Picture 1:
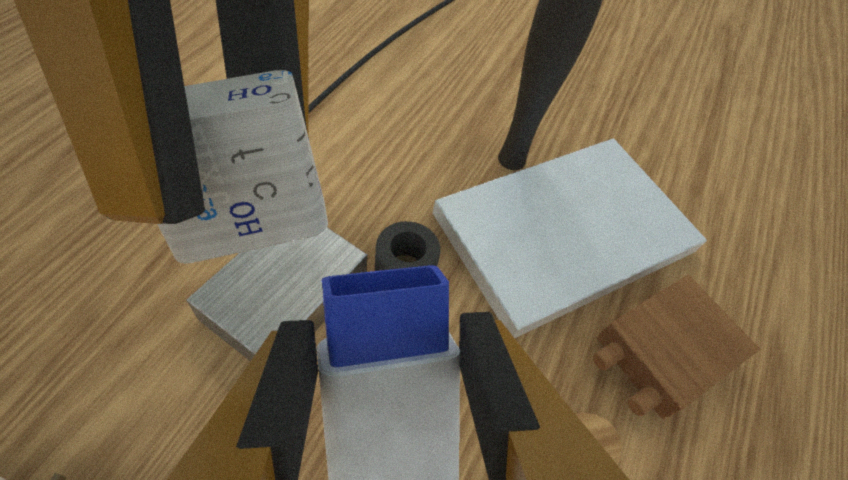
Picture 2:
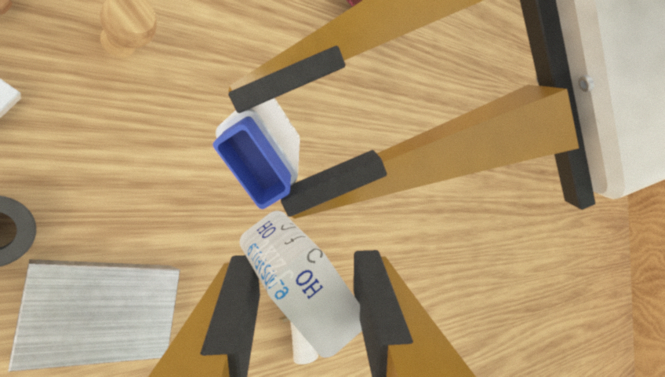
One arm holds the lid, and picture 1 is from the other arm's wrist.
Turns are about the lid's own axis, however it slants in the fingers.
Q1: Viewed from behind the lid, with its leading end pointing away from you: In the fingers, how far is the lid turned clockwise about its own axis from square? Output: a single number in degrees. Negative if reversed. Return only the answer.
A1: -31
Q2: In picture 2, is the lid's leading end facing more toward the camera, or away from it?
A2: away
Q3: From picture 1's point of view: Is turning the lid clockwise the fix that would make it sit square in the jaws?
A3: yes
